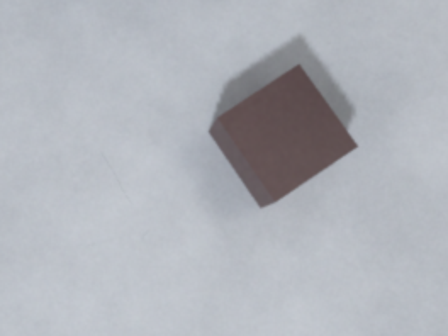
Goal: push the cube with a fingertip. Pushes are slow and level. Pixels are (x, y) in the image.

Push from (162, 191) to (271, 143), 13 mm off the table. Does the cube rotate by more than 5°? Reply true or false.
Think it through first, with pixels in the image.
In the image, it goes mostly right.
The center of mass is at (279, 138).
The push's line passes through the center of mass.
Pushing right, through the center of mass, slides it with almost no turn.
Answer: false
